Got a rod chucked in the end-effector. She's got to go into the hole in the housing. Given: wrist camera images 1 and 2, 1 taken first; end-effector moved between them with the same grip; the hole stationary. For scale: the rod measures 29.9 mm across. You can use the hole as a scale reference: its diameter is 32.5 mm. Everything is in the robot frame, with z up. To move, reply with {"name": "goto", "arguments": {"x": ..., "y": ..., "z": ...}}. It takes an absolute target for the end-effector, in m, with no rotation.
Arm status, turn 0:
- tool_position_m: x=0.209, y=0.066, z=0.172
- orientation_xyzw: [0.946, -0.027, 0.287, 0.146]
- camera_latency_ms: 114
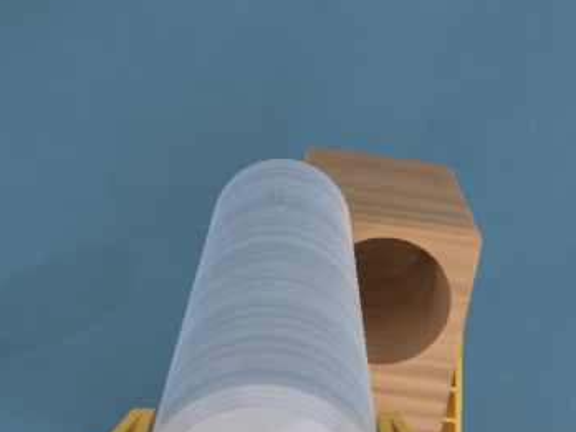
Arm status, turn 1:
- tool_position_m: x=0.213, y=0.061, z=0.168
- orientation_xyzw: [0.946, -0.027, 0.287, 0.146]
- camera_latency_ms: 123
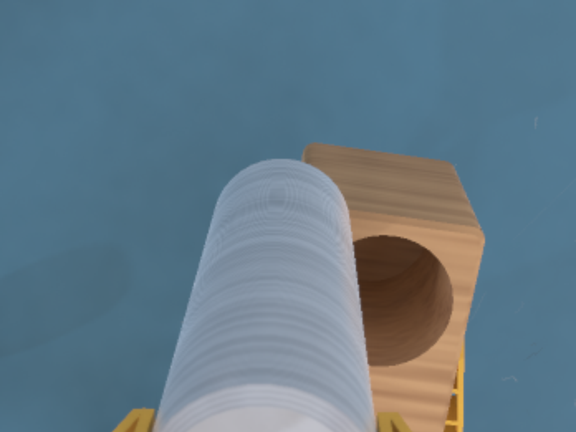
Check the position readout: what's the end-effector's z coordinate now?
0.168 m
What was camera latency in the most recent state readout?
123 ms
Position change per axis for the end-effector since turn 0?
x=0.004, y=-0.005, z=-0.004
